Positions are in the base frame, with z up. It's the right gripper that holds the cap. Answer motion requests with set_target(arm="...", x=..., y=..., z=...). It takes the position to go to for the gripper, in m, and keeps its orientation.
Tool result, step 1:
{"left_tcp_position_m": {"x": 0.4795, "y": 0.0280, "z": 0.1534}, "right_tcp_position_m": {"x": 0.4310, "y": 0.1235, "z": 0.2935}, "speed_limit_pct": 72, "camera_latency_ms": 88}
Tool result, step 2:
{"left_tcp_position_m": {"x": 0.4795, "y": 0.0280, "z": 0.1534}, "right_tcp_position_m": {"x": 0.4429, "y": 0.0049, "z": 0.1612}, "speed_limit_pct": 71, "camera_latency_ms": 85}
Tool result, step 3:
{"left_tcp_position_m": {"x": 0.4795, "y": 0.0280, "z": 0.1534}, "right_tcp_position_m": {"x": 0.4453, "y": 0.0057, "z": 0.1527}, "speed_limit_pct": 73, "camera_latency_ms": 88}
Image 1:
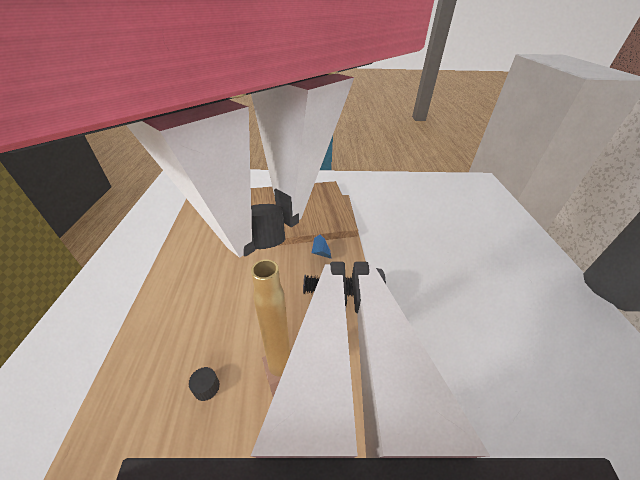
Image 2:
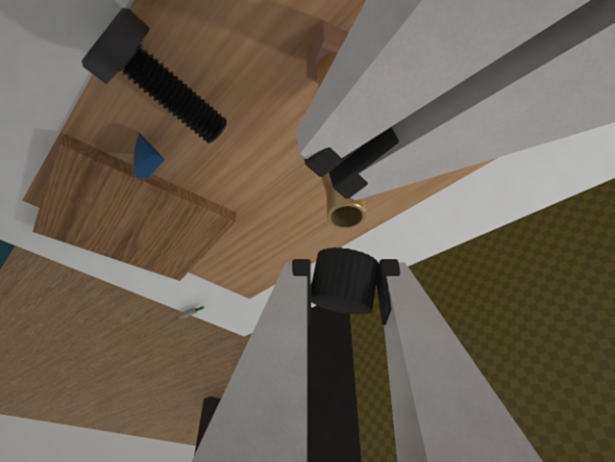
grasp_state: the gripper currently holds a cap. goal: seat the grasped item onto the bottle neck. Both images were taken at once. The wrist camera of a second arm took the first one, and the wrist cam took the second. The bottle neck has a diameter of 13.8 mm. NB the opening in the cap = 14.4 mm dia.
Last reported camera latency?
88 ms

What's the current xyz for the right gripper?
{"x": 0.4453, "y": 0.0057, "z": 0.1527}

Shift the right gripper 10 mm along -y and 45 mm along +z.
set_target(arm="right", x=0.4453, y=-0.0043, z=0.1977)
